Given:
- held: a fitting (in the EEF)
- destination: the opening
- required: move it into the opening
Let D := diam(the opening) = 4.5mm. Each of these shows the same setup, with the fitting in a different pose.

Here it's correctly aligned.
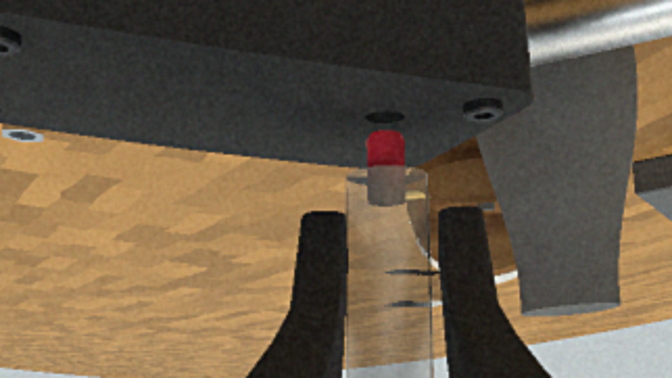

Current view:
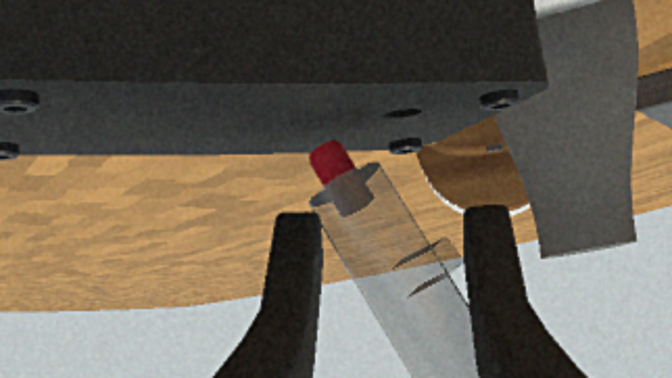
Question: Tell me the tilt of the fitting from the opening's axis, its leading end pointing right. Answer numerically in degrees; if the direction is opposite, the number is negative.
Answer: -24

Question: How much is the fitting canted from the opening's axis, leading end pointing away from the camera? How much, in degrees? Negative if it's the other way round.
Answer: 7

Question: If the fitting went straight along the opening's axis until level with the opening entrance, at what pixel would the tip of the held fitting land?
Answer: (320, 122)

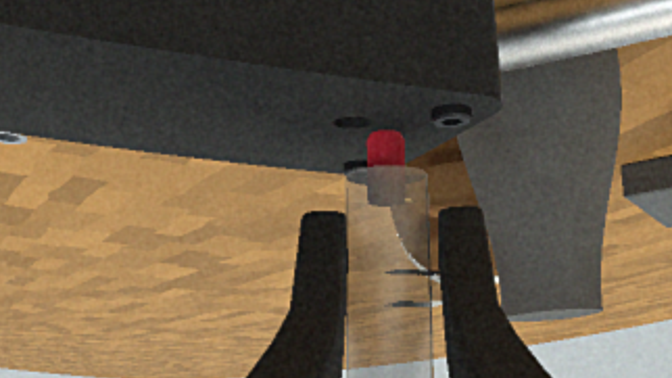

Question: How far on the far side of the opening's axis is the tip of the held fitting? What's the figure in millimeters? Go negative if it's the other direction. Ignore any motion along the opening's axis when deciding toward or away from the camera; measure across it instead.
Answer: 1.0

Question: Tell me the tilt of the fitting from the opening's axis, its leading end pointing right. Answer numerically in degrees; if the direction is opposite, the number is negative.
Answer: 0

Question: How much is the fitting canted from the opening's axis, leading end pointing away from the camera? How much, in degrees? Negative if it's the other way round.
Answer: 0

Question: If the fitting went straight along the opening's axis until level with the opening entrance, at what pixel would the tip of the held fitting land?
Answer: (385, 124)

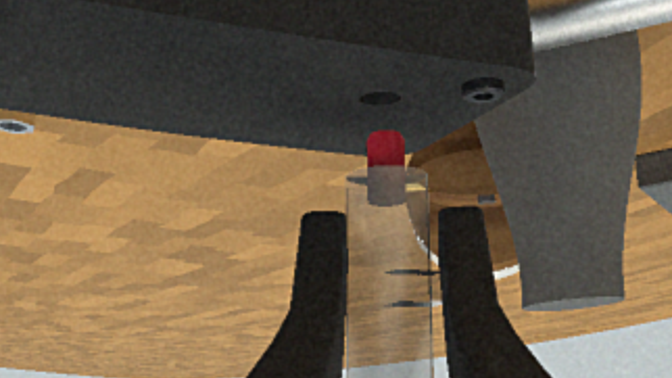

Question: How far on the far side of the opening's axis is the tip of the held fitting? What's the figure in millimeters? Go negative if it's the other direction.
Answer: 5.4

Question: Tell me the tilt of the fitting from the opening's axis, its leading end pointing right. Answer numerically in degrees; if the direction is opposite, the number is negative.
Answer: 0

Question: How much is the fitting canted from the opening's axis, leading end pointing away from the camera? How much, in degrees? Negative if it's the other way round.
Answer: 0

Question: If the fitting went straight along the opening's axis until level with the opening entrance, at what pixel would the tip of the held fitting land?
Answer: (384, 113)
